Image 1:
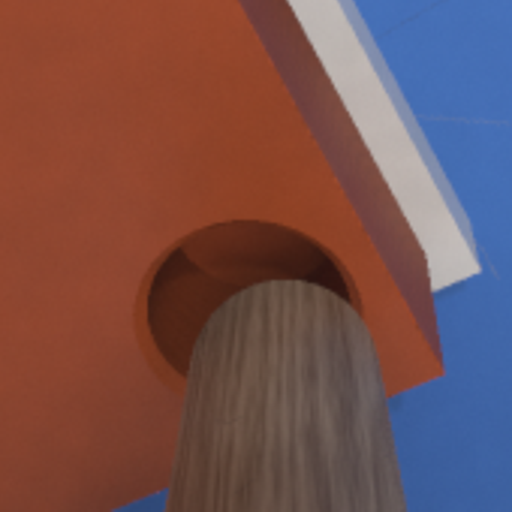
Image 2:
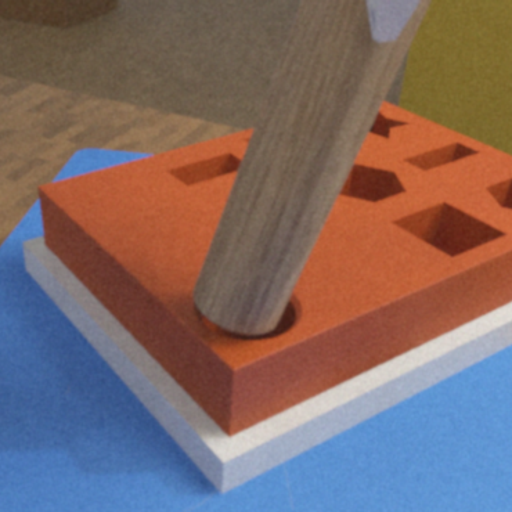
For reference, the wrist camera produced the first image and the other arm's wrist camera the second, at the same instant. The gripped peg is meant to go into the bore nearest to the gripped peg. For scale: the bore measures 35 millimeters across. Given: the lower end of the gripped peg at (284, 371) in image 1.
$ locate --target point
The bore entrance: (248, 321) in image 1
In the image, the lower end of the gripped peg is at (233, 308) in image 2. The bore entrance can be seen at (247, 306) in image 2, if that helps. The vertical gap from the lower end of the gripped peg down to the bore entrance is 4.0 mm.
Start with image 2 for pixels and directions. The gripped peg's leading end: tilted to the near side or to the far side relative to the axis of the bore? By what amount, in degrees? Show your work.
If it were straight, the gripped peg would be seen about 54° from end-on
It's seen about 57° from end-on
Its back end leans 57 - 54 = 3° to the far side, so its leading end points to the near side
Answer: 3 deg to the near side
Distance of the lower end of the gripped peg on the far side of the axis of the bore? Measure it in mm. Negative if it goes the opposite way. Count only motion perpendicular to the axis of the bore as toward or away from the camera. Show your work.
Image 2: leading end at (233, 308), bore at (247, 306)
Image 1: leading end at (284, 371), bore at (248, 321)
Let g be the gap along the axis, d the offset away from image 2's camera, and s the offset to the right in image 2
s ≈ -4.9 mm
In image 2 it looks -1.1 mm out along the axis: 0.81 g + 0.58 d + 0.01 s = -1.1
In image 1 it looks 6.7 mm across the axis (right is positive): -0.99 d + 0.14 s = 6.7
Solving: g = 4.0 mm, d = -7.5 mm
Answer: -7.5
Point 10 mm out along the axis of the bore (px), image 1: (245, 365)
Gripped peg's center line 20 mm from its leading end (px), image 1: (285, 437)
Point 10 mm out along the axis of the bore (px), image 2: (249, 283)
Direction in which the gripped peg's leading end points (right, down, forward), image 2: [-0.28, 0.76, 0.59]
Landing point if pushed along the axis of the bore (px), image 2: (233, 318)
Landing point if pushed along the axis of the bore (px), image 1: (285, 353)
